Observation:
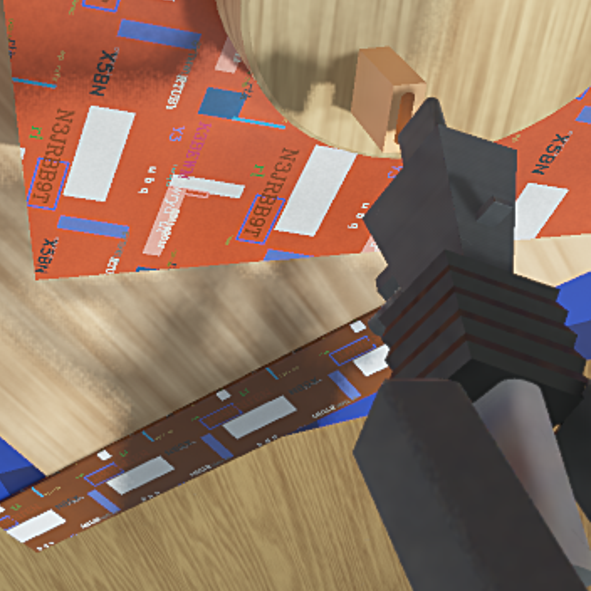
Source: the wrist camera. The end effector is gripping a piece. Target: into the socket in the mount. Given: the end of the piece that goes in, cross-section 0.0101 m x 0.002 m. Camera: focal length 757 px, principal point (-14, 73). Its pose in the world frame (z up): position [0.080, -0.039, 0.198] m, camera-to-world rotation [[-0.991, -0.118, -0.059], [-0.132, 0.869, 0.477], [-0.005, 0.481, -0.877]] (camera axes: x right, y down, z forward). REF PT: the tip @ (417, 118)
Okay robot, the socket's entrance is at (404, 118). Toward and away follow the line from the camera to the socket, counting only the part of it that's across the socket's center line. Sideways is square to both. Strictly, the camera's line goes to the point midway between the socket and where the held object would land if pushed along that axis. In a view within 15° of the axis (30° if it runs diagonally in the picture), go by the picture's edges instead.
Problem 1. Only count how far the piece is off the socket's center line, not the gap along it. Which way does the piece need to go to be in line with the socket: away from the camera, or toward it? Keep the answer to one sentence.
It needs to go away from the camera.
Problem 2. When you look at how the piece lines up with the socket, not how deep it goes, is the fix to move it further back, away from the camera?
Yes
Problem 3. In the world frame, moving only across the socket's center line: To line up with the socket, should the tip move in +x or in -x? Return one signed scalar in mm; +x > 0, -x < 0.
-0.2
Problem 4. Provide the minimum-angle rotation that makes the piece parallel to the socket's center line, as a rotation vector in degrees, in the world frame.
[10, -15, 0]
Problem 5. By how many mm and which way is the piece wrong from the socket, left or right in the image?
1.5 mm right
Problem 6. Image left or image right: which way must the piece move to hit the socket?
Image left
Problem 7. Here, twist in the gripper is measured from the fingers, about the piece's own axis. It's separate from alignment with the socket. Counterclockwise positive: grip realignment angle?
+11.3°
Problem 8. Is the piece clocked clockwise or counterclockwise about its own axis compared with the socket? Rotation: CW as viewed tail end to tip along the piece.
clockwise
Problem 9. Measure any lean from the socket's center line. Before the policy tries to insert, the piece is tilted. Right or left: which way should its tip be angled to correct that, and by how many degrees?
Left, 17.0 degrees
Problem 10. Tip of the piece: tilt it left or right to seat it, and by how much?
Left by 17.0°
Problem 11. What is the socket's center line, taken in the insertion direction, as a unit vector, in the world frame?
[0.00, 0.00, -1.00]
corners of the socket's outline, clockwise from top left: (401, 93), (415, 92), (406, 143), (393, 144)
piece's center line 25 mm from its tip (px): (446, 234)
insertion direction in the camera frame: [0.00, -0.48, 0.88]
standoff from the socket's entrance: 3.3 mm
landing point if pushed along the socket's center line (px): (407, 108)
